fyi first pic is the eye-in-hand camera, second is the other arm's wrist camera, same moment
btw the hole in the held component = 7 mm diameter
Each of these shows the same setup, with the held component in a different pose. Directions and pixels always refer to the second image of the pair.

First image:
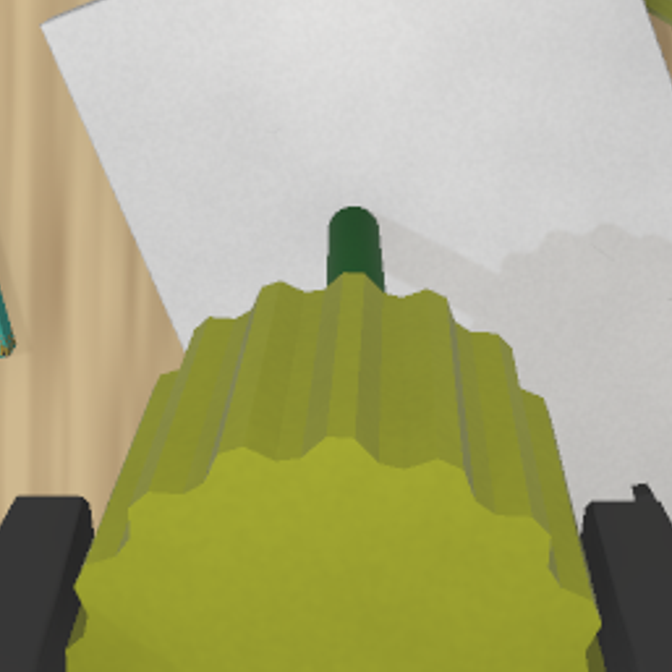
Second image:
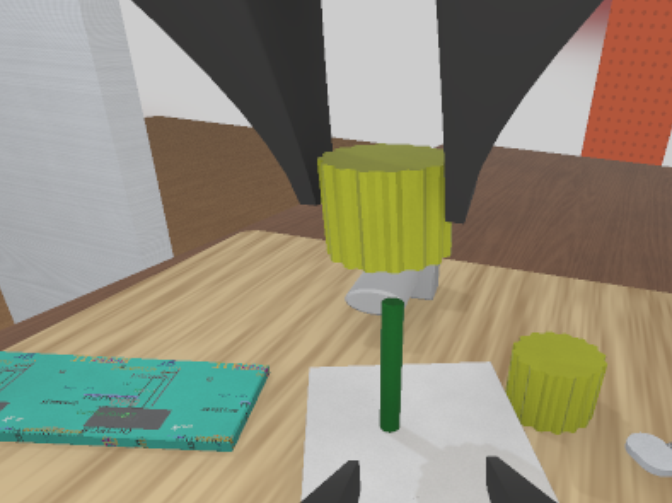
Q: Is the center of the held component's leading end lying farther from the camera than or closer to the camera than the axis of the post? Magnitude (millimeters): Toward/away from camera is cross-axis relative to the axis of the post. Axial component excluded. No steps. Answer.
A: 1 mm farther

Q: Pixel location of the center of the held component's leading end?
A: (389, 249)

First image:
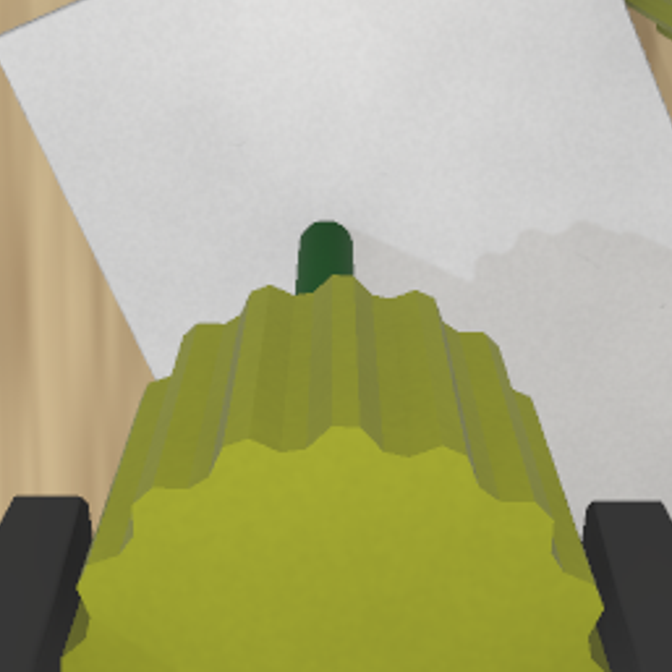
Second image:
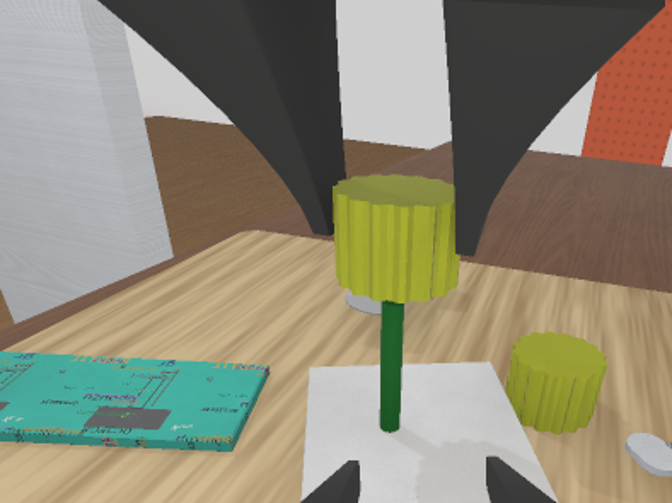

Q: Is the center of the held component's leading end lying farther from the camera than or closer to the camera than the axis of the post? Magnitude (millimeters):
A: 0 mm

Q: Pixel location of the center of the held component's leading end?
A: (397, 277)
